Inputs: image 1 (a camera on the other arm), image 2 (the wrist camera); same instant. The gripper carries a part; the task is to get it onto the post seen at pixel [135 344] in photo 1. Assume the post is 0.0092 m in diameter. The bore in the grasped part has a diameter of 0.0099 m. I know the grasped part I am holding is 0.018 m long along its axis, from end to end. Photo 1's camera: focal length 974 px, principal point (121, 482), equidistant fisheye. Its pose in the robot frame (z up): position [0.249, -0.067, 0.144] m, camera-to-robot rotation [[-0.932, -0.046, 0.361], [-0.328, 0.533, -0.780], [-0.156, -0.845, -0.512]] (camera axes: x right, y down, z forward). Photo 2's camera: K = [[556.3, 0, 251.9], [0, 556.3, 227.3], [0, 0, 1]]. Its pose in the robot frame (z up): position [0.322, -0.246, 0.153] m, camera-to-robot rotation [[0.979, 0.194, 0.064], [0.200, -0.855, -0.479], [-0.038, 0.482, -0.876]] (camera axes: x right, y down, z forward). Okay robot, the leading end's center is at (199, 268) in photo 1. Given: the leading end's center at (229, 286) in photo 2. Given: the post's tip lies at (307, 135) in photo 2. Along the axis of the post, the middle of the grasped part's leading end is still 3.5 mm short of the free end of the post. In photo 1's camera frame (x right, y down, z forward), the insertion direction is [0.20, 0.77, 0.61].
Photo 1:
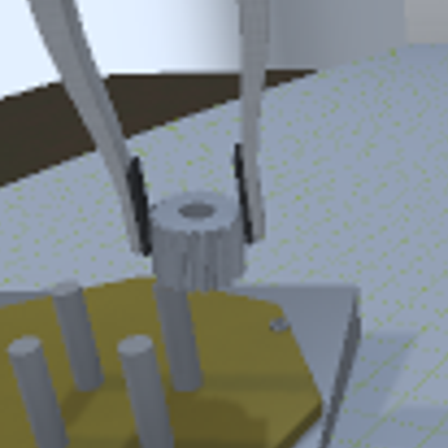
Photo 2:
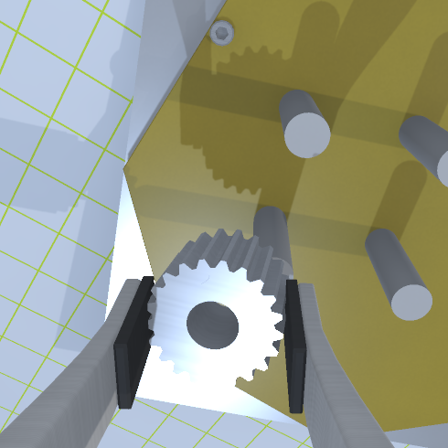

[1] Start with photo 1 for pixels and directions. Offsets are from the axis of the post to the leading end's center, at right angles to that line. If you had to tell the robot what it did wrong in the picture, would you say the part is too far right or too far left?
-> I'd say it's too far right.
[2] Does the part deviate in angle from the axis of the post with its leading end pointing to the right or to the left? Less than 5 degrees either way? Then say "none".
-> Left
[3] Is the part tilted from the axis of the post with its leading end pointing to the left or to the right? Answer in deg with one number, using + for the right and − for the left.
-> -6.1
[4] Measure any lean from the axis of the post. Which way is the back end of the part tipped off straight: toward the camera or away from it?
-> The back end is tipped toward the camera.
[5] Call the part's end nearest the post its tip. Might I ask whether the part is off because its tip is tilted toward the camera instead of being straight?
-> No
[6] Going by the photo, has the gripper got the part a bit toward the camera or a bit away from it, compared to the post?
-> A bit away from the camera, 29.1 mm.
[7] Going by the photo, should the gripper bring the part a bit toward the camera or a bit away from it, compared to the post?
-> A bit toward the camera, 29.1 mm.
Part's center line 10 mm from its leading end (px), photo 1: (198, 237)
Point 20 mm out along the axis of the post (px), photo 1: (119, 276)
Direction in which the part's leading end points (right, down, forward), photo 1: [0.09, 0.73, 0.68]
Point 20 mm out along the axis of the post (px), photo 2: (317, 161)
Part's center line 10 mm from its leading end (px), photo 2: (220, 306)
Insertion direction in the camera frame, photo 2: [0.01, -0.37, 0.93]
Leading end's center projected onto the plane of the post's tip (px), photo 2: (230, 278)
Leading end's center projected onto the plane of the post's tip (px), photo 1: (201, 279)
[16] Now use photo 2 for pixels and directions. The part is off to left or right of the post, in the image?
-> Left
